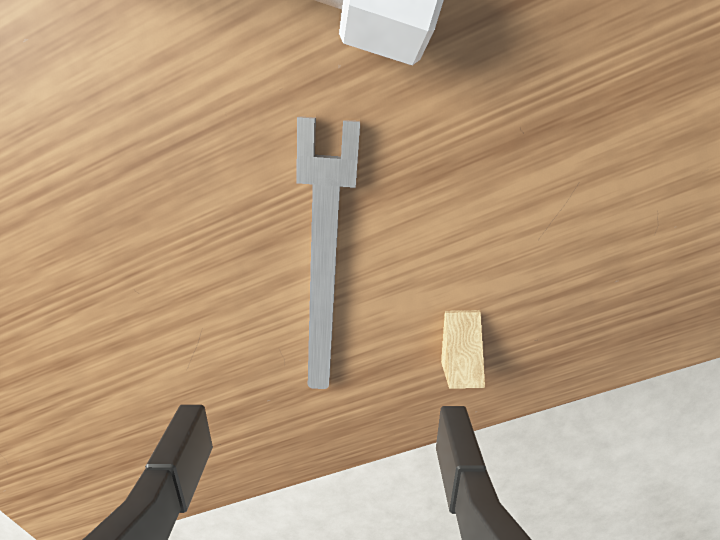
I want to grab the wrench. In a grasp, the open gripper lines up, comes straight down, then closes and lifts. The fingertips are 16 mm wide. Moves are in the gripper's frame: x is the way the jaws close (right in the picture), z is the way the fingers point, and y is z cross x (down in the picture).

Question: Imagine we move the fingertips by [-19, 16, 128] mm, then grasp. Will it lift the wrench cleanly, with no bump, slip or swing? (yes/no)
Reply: no

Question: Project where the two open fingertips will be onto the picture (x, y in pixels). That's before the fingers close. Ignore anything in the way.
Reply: [253, 286] and [367, 287]

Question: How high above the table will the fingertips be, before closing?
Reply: 25 mm

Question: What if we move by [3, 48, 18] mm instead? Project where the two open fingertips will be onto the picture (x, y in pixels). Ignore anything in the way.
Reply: [250, 479] and [426, 480]

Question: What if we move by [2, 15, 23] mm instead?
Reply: [241, 410] and [428, 411]

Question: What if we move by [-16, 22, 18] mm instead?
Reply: [192, 433] and [382, 434]

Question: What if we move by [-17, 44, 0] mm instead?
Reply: [179, 518] and [378, 519]
